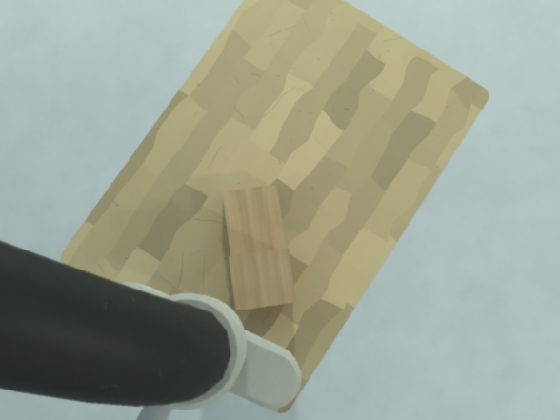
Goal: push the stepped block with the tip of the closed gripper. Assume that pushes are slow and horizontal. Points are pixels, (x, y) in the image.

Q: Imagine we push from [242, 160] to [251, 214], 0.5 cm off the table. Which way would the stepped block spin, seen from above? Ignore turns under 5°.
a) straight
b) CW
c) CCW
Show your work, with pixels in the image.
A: In the image, it goes mostly down.
The center of mass is at [259, 262].
The push's line passes through the center of mass.
Pushing down, through the center of mass, slides it with almost no turn.
Answer: a
